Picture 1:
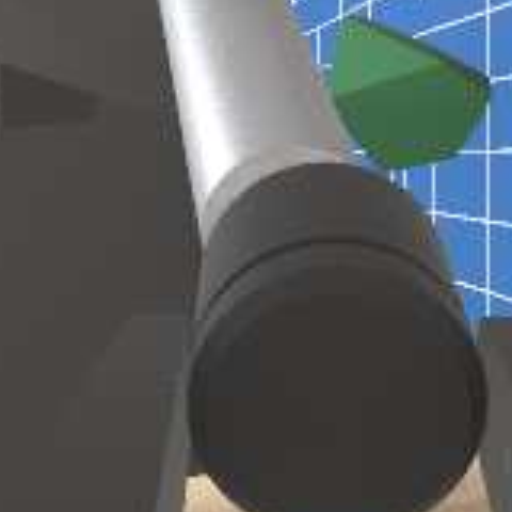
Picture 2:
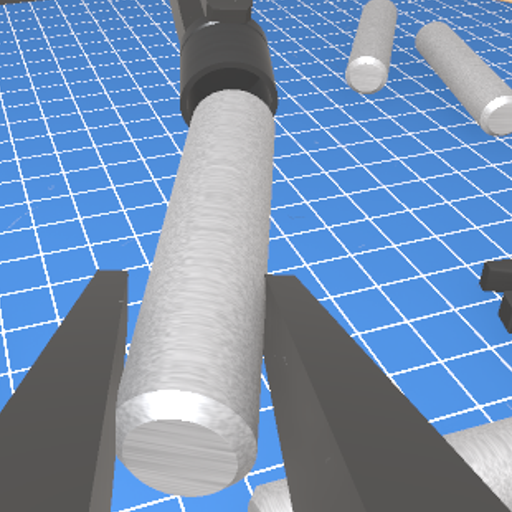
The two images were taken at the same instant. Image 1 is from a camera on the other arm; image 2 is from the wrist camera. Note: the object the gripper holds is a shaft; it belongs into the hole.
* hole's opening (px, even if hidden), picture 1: (324, 279)
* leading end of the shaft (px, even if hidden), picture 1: (292, 236)
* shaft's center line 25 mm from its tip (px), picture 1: (258, 122)
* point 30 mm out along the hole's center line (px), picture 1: (313, 167)
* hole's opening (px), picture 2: (228, 103)
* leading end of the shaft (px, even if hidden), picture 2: (233, 123)
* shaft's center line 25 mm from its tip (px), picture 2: (222, 190)
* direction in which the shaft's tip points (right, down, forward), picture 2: [0.16, -0.49, 0.86]
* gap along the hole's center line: 11 mm
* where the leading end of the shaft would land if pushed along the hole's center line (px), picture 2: (230, 94)
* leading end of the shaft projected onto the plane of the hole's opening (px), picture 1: (294, 281)

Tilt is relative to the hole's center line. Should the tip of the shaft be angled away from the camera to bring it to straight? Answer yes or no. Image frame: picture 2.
no

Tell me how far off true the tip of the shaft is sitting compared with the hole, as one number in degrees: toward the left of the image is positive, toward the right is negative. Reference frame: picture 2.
-7°

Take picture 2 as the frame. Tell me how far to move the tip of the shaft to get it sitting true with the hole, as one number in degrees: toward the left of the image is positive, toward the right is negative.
7°

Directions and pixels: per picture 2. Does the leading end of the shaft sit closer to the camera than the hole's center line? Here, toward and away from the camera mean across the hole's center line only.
yes
